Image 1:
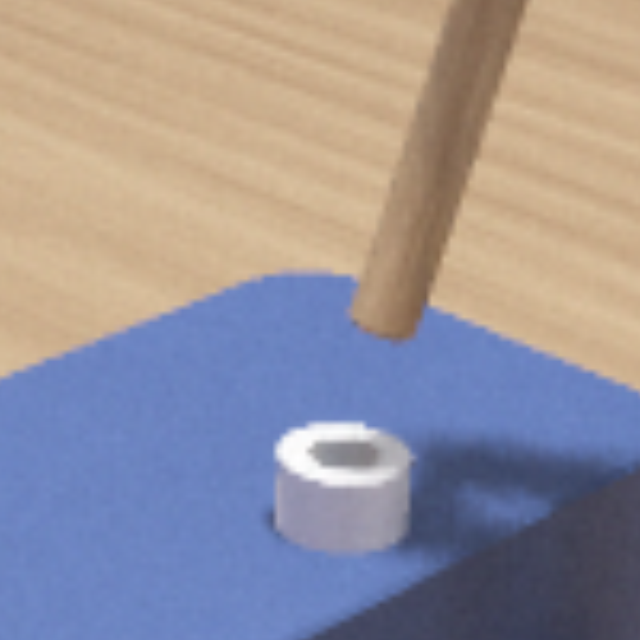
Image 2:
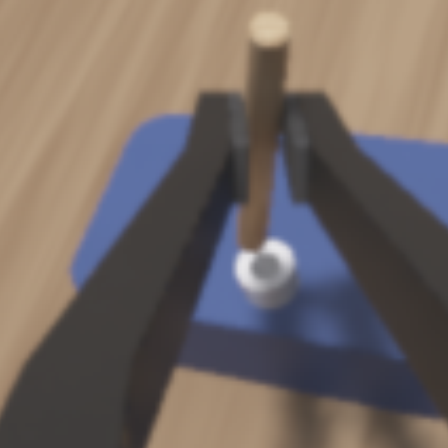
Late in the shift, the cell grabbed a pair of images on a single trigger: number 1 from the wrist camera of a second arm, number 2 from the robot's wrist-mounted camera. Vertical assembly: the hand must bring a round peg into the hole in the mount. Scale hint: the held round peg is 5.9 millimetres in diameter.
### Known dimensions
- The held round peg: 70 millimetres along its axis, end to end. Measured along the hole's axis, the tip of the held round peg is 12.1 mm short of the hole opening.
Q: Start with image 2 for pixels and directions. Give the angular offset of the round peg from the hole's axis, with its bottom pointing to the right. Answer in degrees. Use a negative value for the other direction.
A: -10

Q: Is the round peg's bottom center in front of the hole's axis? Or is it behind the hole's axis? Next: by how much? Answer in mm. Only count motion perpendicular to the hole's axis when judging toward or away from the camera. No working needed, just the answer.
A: 2.4 mm in front

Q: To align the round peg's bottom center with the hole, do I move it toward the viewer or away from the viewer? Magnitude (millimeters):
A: 2.4 mm away

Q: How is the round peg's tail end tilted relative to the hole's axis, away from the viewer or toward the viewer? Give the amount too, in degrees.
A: 13° toward
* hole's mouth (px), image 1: x=345, y=453
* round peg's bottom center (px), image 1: x=380, y=331
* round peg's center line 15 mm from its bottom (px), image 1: x=436, y=162
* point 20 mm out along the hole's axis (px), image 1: x=358, y=236
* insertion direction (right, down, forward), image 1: [-0.09, 0.85, 0.52]
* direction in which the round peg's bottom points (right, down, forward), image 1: [-0.32, 0.88, 0.35]
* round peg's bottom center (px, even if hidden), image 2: x=251, y=241
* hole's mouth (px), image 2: x=264, y=265
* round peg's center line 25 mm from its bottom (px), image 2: x=257, y=178
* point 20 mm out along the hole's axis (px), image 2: x=243, y=206
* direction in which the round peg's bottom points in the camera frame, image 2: [0.00, 0.56, 0.83]
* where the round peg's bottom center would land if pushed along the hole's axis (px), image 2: x=264, y=276
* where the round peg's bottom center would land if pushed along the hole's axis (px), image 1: x=371, y=461
